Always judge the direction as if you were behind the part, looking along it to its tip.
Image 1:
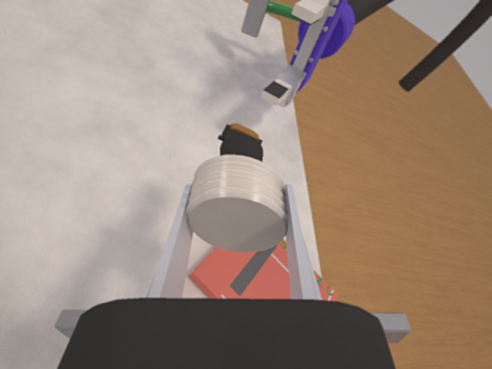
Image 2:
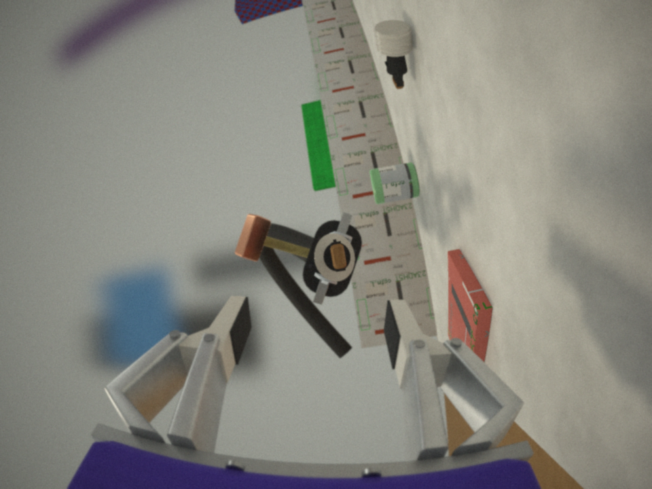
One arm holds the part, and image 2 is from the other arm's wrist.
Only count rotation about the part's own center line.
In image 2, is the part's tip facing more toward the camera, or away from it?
toward

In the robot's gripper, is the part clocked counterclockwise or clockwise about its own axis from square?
clockwise
